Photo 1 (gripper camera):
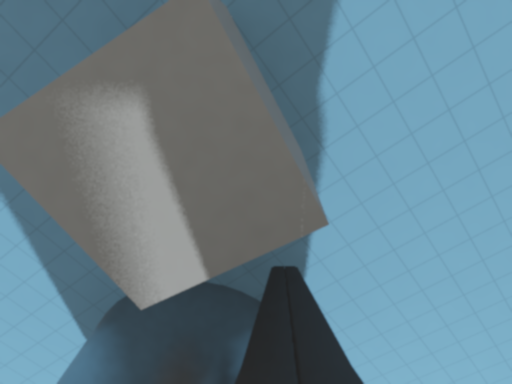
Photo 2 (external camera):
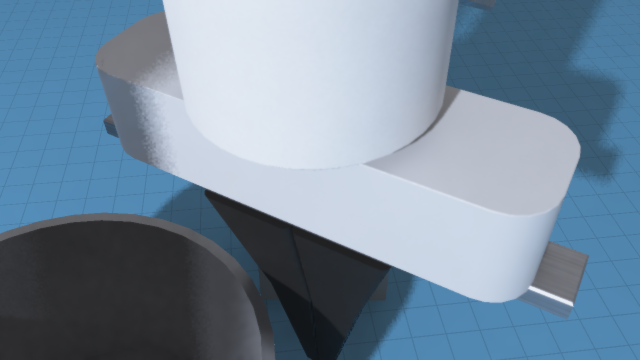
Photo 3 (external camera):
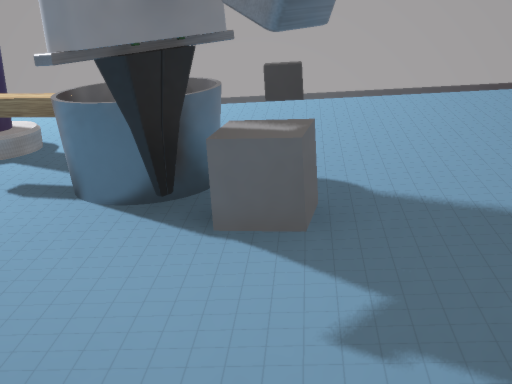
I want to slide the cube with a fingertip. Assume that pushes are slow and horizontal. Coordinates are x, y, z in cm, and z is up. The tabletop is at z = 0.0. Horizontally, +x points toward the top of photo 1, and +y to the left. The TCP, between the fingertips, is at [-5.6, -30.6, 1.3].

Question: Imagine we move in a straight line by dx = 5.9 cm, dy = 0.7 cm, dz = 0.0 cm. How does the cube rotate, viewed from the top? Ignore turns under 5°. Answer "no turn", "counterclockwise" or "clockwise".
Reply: counterclockwise

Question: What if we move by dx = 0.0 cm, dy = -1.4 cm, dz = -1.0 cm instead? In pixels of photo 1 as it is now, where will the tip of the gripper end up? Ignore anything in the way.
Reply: [315, 254]

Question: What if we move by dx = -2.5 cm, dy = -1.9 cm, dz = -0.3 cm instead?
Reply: [326, 310]

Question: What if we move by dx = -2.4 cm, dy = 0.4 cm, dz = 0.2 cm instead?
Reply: [273, 316]
